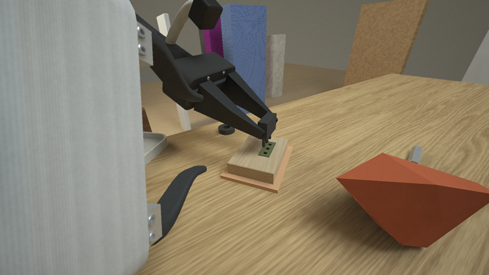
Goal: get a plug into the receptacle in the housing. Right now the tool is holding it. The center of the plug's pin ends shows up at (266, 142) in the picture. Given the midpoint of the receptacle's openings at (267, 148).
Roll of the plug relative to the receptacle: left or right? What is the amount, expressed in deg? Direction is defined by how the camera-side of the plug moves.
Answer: 4° left
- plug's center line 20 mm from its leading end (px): (267, 129)
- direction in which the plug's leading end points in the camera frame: [0.03, 0.87, 0.50]
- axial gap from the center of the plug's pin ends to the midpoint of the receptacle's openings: 9 mm
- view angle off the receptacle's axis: 57°
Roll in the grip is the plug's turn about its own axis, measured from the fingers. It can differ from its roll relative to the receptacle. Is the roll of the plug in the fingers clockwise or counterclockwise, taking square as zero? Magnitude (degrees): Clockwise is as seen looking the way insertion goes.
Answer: 5° counterclockwise
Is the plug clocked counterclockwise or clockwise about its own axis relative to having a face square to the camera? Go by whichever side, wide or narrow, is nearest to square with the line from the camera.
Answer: clockwise
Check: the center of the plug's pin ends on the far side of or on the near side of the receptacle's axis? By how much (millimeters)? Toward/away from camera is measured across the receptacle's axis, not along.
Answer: Can't tell exactly from this view: somewhere between 1 mm to the near side and 11 mm to the far side. I'd look again from closer, or from another side.
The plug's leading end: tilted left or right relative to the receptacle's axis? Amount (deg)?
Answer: 0°
